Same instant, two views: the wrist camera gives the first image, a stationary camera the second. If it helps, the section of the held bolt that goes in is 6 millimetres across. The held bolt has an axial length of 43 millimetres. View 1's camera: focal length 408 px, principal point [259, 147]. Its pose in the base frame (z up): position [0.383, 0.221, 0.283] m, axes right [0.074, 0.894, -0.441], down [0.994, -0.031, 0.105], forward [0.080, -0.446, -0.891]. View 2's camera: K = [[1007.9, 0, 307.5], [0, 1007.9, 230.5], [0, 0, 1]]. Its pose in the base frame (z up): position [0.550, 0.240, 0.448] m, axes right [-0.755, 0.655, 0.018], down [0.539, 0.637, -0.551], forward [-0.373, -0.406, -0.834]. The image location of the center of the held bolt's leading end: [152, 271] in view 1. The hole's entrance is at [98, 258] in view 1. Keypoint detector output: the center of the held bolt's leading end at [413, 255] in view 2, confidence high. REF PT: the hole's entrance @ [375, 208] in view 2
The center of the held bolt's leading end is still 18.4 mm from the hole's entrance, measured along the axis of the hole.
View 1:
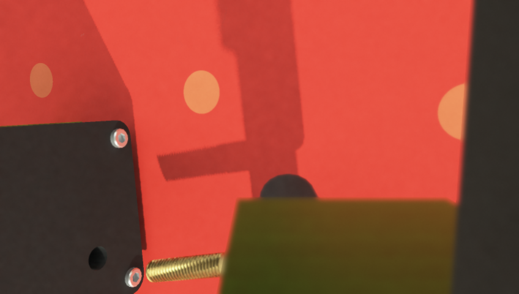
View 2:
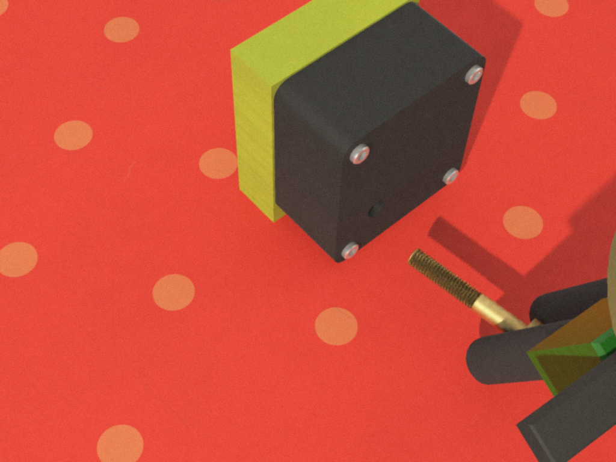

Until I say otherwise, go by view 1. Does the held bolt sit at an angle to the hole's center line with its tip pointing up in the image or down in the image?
Down
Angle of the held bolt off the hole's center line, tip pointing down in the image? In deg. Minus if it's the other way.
+9.5
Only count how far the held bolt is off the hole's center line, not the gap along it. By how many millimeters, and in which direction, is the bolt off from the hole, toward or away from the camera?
2 mm away from the camera
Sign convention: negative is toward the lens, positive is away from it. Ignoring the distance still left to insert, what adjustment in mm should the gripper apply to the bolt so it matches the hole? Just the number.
-2
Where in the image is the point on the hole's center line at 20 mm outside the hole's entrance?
[152, 265]
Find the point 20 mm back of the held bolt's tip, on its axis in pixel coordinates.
[215, 265]
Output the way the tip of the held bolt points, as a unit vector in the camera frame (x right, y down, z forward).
[-0.89, 0.20, 0.41]
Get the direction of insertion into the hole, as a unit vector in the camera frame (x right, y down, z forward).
[-0.89, 0.03, 0.45]
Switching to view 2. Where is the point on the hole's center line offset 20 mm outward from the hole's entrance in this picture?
[423, 252]
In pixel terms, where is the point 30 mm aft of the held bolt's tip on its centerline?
[498, 317]
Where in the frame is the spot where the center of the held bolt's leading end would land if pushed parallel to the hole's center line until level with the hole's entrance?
[369, 215]
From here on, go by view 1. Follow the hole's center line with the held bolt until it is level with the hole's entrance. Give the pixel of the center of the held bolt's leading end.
[102, 264]
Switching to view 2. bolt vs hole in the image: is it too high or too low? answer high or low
low
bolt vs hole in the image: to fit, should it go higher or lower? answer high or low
high
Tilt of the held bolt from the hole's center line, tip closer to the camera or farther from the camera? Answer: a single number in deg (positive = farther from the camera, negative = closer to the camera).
-6.6
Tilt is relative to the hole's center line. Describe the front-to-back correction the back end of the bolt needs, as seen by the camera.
Leaning toward the camera
